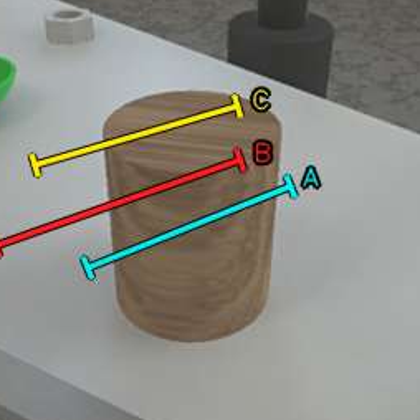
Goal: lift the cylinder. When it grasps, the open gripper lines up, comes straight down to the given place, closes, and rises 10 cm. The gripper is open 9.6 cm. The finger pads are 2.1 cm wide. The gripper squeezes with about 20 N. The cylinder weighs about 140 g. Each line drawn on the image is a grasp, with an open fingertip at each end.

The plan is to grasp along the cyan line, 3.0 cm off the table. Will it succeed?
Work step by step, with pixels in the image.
Open fingertips: (87, 267) and (290, 186)
Way in: clear.
The fingers overlap it by 4.4 cm from their tips.
Width at the pads: 6.4 cm
Once gripped, the pads press on it head-on.
Weight: about 140 g
Center of mass: (192, 211), 0.1 cm horizontally from the middle of where it's gripped
The pads can hold that.
Answer: Yes
